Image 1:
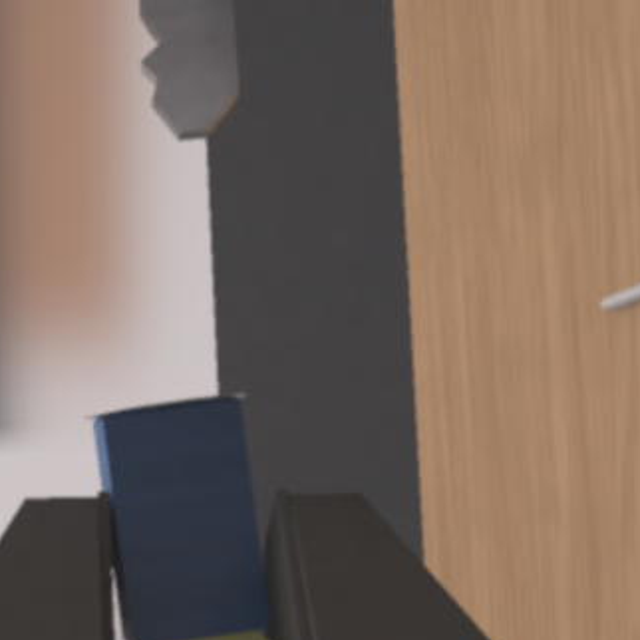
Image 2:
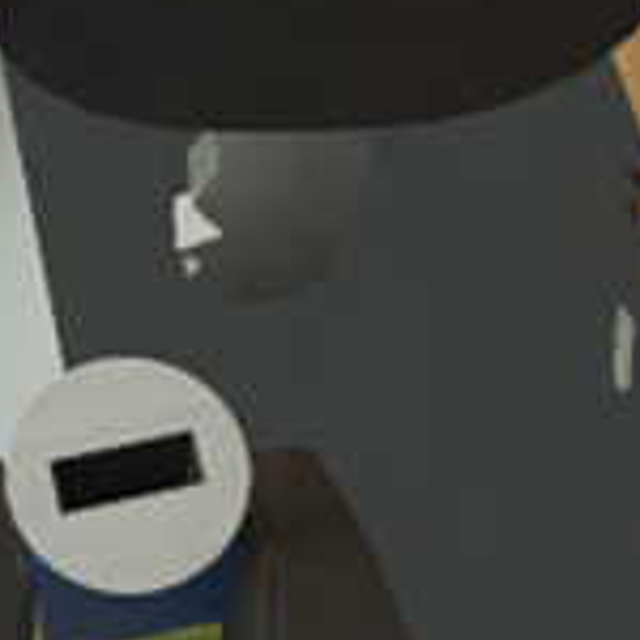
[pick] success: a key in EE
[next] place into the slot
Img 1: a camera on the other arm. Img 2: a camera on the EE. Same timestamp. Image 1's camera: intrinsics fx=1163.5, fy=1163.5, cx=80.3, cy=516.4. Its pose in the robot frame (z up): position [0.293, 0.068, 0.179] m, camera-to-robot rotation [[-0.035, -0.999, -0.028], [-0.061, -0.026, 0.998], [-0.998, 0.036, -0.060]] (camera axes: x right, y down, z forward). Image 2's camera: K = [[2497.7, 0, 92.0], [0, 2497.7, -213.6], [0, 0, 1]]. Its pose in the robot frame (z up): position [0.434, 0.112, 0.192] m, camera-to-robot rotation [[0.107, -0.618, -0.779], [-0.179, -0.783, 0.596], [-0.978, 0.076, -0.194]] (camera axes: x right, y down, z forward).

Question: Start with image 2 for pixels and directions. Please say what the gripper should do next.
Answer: Swing the key's tail end 3.3 degrees left, pivoting on its tip. Twist it 9.9 degrees counterclockwise, as seen from its tail end. Shift the key 5.3 mm left and 1.7 mm towards the camera. Then slide it straight in.
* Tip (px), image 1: (193, 135)
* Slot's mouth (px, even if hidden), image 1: (164, 407)
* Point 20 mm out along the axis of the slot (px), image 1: (131, 170)
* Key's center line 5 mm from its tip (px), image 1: (188, 75)
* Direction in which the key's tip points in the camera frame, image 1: [0.08, 1.00, 0.05]
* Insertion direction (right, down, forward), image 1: [0.14, 0.99, 0.03]
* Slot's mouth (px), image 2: (127, 472)
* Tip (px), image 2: (243, 278)
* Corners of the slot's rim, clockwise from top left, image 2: (47, 461), (192, 429), (207, 483), (60, 516)
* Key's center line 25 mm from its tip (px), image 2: (309, 16)
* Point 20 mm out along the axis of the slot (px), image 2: (133, 318)
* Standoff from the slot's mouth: 22.3 mm
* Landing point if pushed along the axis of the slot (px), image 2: (222, 453)
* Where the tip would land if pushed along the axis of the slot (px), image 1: (228, 398)
